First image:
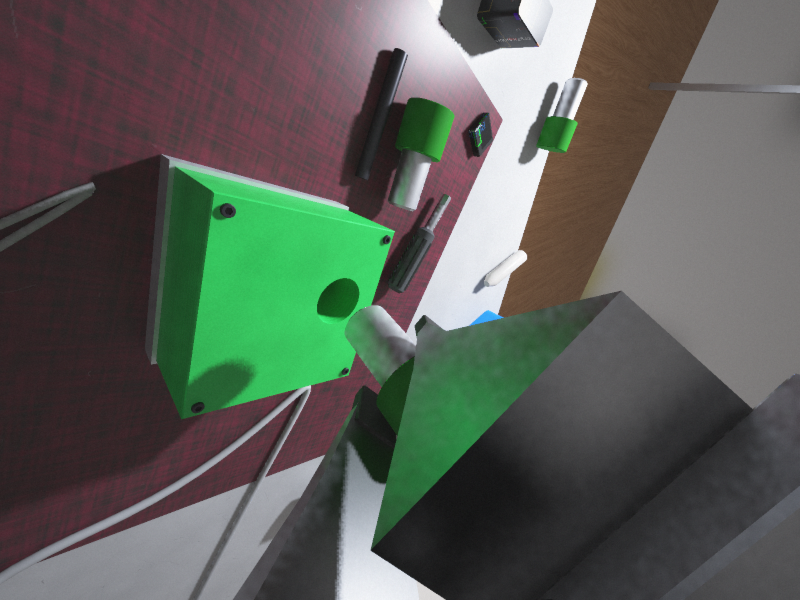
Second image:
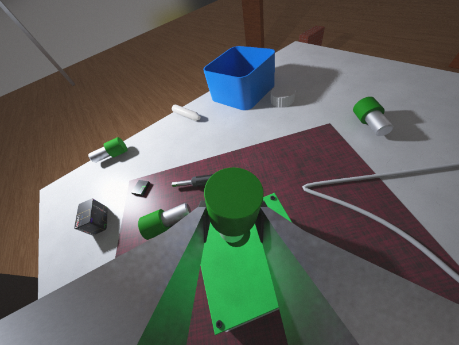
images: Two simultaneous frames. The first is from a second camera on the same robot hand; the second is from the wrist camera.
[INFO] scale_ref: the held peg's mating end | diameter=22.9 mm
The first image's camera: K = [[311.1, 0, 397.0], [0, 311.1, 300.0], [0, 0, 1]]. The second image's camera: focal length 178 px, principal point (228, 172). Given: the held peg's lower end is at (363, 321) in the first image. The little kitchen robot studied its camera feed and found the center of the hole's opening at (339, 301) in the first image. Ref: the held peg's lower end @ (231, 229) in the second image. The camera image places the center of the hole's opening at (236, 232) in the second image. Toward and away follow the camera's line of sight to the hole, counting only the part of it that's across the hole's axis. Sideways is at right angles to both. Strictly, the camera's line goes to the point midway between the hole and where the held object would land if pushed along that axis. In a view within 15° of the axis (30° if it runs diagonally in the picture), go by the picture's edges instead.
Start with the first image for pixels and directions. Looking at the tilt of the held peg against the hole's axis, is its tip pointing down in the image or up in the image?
up
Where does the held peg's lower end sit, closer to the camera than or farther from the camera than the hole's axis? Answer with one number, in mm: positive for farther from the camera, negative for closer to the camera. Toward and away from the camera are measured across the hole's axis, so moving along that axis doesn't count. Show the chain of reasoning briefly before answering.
The first image: tip at (363, 321), hole at (339, 301)
The second image: tip at (231, 229), hole at (236, 232)
Let g be the gap along the axis, d the offset away from the first image's camera, and s the offset downward in the first image
s ≈ 0.7 mm
In the first image it looks 15.3 mm out along the axis: 0.71 g + 0.7 d = 15.3
In the second image it looks -2.8 mm across the axis (right is positive): 0.59 d + 0.81 s = -2.8
Solving: g = 27.2 mm, d = -5.7 mm
=> -5.7
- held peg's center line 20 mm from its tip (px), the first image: (386, 349)
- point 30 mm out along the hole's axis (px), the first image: (373, 327)
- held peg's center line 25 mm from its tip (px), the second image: (232, 219)
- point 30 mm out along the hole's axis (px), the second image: (231, 222)
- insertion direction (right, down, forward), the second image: [0.19, 0.58, 0.79]
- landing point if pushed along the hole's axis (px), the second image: (236, 238)
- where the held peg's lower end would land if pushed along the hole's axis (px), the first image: (332, 297)
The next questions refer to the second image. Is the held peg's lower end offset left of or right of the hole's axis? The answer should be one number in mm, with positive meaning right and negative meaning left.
-2.9
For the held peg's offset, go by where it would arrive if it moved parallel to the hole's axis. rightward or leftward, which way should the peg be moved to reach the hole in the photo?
rightward
